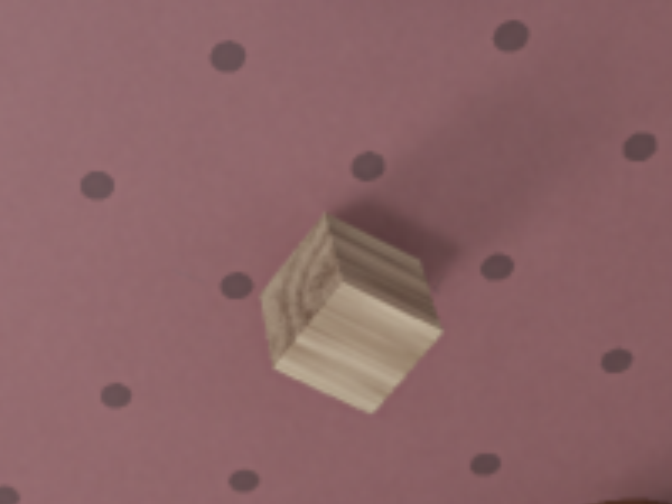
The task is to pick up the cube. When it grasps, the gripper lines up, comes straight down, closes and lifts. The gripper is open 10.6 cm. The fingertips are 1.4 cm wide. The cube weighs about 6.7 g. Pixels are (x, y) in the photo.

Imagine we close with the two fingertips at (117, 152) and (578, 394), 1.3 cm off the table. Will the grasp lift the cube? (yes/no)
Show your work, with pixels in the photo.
Way in: clear.
The fingers overlap it by 0.9 cm from their tips.
Width at the pads: 2.2 cm
Once gripped, the pads press on it head-on.
Weight: about 6.7 g
Center of mass: (348, 312), 0.8 cm horizontally from the middle of where it's gripped
The pads can hold that.
Answer: yes
